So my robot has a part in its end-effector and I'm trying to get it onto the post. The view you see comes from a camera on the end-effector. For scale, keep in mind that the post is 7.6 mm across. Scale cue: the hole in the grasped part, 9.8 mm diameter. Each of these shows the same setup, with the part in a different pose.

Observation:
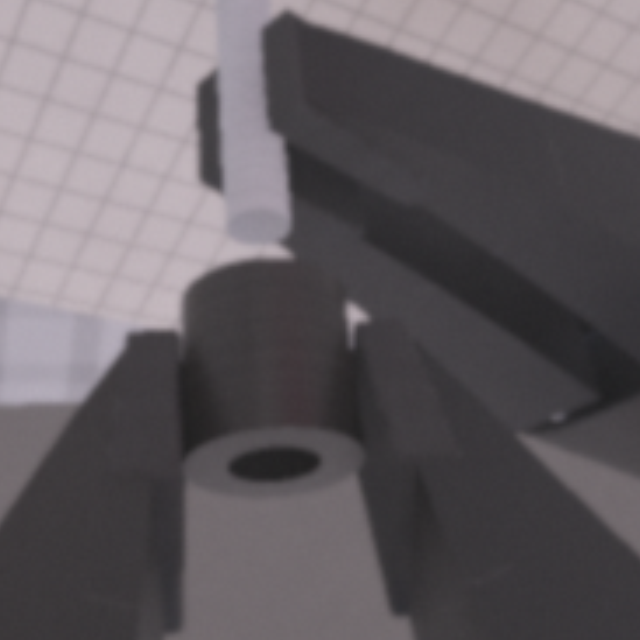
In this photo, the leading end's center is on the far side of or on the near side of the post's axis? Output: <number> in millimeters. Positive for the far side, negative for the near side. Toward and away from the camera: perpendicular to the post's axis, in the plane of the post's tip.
0.0
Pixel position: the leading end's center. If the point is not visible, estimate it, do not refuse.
[263, 300]
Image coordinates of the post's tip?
[258, 227]

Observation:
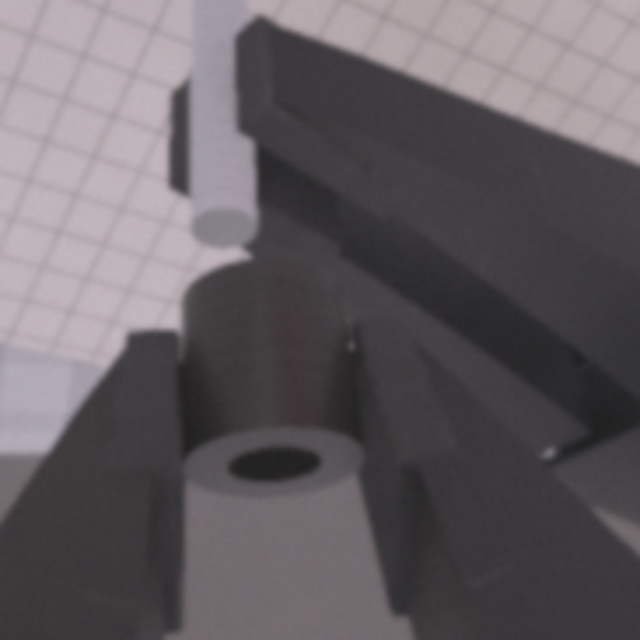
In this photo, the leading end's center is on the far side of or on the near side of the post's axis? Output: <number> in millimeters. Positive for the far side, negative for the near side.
3.2
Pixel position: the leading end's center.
[263, 300]
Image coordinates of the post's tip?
[223, 228]
